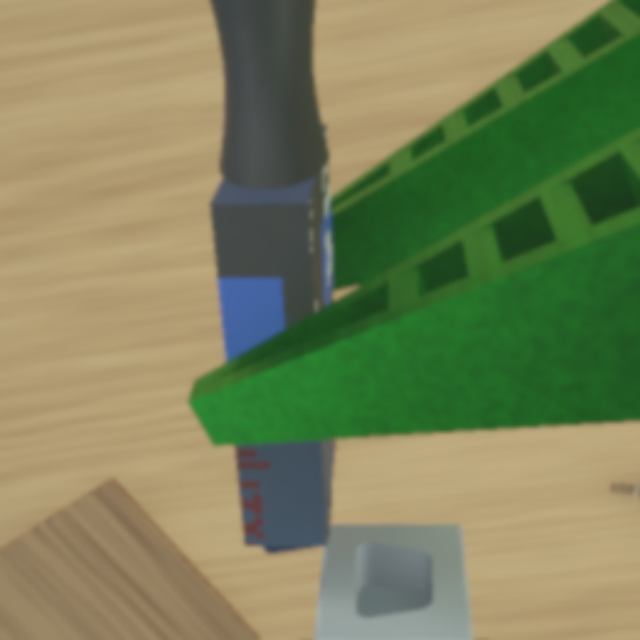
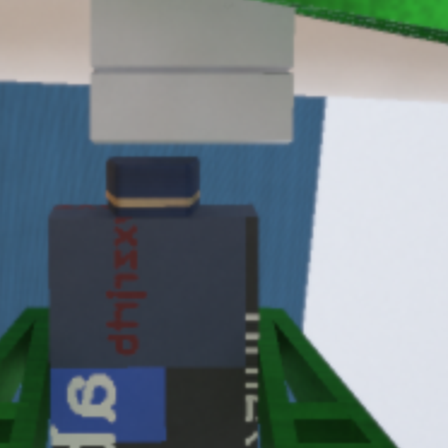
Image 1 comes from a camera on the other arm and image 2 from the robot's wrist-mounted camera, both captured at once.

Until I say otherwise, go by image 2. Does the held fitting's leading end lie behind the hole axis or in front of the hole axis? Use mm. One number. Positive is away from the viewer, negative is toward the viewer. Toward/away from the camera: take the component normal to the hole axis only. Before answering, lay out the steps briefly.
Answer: Image 2: leading end at x=153, y=160, hole at x=189, y=134
Image 1: leading end at x=299, y=523, hole at x=393, y=578
Let g be the gap along the axis, d the offset away from image 2's camera, and s the offset to the right in image 2
s ≈ -4.1 mm
In image 2 it looks 3.2 mm out along the axis: 0.99 g - 0.12 d = 3.2
In image 1 it looks -10.3 mm across the axis (right is positive): -1.0 d + 0.02 s = -10.3
Solving: g = 4.5 mm, d = 10.2 mm
Answer: 10.2

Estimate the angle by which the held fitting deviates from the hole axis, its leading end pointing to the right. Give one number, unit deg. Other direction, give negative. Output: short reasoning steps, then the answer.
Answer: Leading end at x=153, y=160
30 mm back along its center line: x=154, y=400
If it were straight, that would be at x=152, y=400
The difference has a component of 2.1 px to the right
At about 8.06 px/mm, that's 2.1 / 8.06 = 0.3 mm
Its back end leans asin(0.3 / 30) = 1° that way, so its leading end points to the left
Answer: -1

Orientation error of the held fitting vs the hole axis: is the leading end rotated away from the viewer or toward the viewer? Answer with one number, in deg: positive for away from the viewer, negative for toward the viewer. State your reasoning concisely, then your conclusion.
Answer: Leading end at x=153, y=160
30 mm back along its center line: x=154, y=400
If it were straight, that would be at x=152, y=400
The difference has a component of 0.6 px away from the viewer
At about 3.1 px/mm, that's 0.6 / 3.1 = 0.2 mm
Its back end leans asin(0.2 / 30) = 0° that way
Answer: 0
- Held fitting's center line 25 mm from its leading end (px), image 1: x=285, y=312
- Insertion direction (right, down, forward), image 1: [0.00, 0.86, 0.51]
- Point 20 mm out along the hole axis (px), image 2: x=187, y=311
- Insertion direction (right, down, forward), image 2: [0.00, -1.00, -0.10]
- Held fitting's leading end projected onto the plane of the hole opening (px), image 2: x=153, y=124
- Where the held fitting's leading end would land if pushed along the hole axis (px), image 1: x=301, y=555
